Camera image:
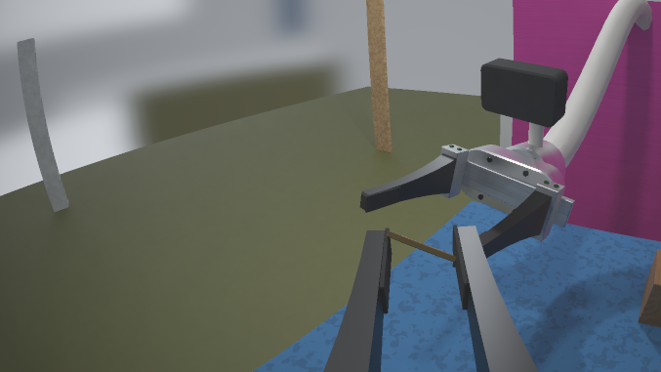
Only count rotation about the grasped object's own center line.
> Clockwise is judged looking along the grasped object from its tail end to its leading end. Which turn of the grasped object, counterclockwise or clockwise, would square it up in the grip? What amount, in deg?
24° counterclockwise

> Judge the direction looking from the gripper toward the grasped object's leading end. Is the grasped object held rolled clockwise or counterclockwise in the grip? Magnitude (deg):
24° clockwise

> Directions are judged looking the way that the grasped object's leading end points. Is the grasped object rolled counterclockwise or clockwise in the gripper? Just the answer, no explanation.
Clockwise

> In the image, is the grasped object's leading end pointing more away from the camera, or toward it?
Away
